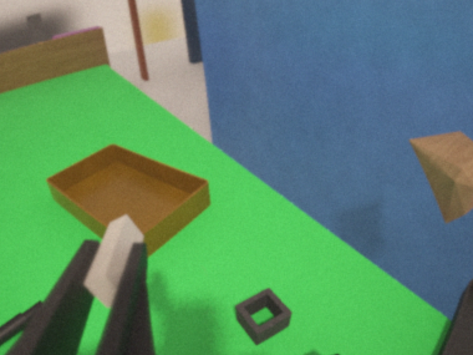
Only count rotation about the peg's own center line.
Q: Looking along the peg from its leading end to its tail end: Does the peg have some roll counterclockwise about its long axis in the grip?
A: No
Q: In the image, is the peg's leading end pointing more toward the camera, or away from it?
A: Away
